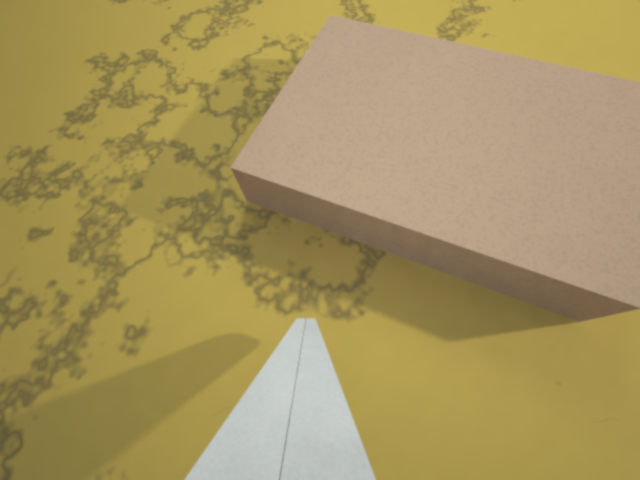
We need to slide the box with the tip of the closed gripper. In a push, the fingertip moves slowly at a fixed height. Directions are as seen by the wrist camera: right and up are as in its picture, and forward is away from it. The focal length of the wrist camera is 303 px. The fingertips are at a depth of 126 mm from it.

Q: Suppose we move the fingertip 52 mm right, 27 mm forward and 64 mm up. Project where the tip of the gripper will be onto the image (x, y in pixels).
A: (412, 182)

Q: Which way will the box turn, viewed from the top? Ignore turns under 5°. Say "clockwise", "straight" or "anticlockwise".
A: straight

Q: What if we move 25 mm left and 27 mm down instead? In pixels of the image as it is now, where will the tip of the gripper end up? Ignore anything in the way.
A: (246, 388)
